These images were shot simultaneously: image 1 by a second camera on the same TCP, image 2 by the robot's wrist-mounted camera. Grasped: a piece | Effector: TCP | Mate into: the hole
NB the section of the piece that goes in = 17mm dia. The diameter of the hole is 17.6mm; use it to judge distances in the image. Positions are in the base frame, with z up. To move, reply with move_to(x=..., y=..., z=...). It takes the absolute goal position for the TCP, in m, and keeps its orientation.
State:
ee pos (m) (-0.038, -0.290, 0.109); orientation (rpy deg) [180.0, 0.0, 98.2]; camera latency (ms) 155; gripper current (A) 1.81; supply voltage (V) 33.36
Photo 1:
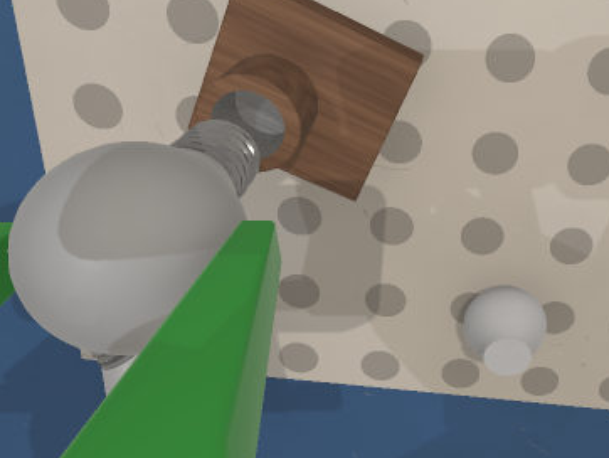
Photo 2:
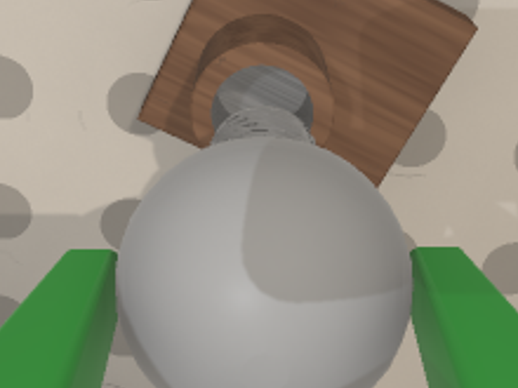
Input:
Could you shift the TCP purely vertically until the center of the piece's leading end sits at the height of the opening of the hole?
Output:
move_to(x=-0.038, y=-0.290, z=0.092)
